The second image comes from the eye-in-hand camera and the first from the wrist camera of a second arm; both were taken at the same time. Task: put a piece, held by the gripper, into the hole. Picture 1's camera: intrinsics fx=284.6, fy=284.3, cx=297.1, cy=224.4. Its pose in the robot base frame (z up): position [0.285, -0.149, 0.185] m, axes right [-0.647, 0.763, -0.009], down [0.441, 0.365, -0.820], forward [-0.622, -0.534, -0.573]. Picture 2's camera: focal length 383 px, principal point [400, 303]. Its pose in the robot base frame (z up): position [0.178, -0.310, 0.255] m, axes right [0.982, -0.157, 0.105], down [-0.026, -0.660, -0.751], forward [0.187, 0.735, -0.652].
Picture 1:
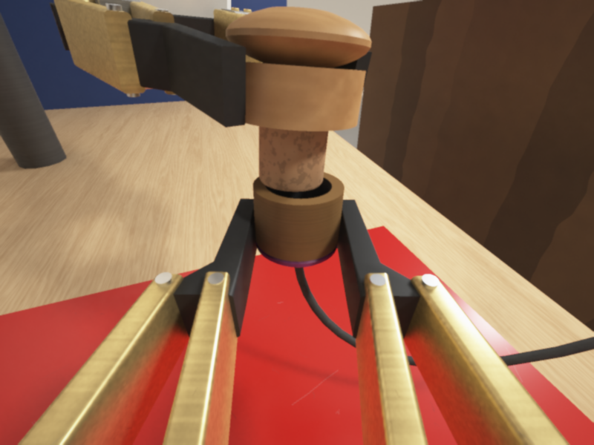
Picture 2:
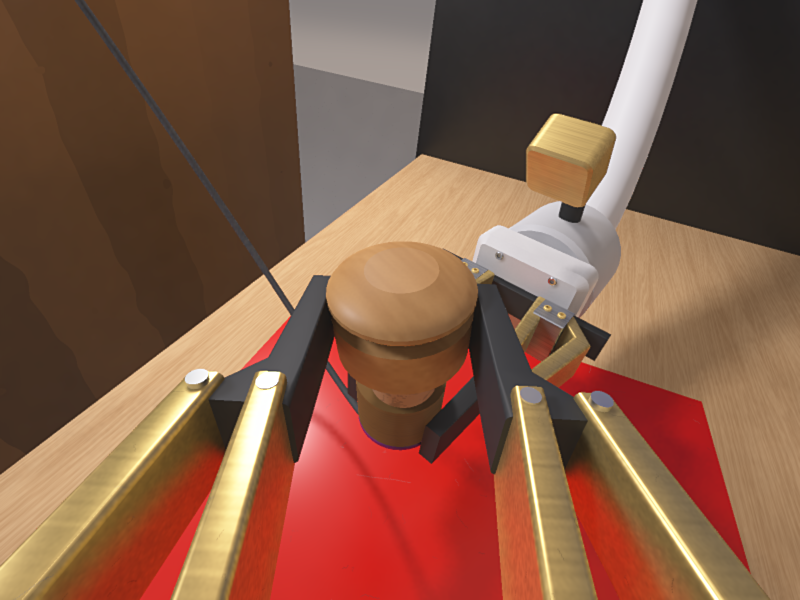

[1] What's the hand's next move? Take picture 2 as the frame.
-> Tilt the piece's tail end 3 degrees right, pivoting on its tip. Move the piece 0.1 cm left and 0.4 cm away from the camera. Then guide it straight in.
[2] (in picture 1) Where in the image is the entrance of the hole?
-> [298, 184]
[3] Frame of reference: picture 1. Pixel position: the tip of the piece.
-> [290, 179]
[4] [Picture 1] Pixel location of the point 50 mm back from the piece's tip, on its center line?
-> [299, 32]
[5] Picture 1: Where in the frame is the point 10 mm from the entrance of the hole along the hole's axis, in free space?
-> [299, 159]
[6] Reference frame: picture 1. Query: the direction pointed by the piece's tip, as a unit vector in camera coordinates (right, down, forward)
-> [-0.07, 0.87, 0.49]
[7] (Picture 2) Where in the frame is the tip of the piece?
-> [403, 380]
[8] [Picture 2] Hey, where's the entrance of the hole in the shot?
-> [401, 373]
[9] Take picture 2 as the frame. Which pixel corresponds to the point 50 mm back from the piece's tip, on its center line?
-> [401, 281]
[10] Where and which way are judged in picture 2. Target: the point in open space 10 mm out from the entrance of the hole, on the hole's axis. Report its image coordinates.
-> [402, 357]
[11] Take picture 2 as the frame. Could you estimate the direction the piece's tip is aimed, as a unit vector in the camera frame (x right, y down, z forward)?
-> [0.02, 0.74, 0.67]
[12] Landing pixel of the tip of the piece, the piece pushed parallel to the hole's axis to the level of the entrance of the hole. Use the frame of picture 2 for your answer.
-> [403, 381]
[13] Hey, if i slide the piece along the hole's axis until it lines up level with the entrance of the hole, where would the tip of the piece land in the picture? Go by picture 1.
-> [290, 181]
